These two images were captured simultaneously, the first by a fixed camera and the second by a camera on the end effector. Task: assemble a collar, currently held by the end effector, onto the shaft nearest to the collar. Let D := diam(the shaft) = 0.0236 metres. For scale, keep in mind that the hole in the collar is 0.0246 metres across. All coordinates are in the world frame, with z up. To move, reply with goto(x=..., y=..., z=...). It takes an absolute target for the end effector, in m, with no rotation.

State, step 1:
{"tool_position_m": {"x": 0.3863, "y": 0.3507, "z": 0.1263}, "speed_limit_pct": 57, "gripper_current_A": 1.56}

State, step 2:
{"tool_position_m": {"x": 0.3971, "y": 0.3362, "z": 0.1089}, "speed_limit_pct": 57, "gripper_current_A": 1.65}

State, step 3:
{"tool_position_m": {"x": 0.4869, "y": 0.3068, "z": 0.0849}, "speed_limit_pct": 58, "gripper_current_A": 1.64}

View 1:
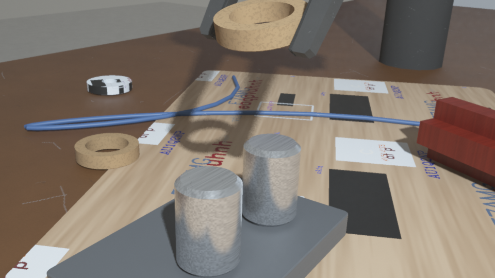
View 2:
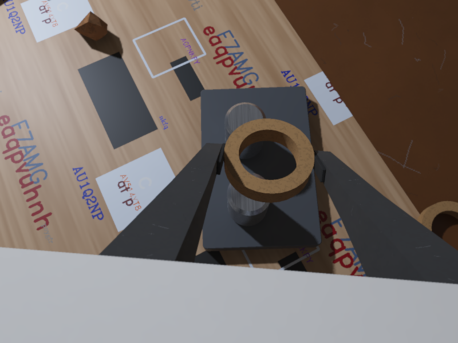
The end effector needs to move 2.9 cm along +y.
goto(x=0.4869, y=0.3358, z=0.0849)

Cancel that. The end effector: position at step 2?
{"x": 0.3971, "y": 0.3362, "z": 0.1089}

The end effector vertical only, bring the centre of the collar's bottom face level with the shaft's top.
goto(x=0.4869, y=0.3068, z=0.0413)
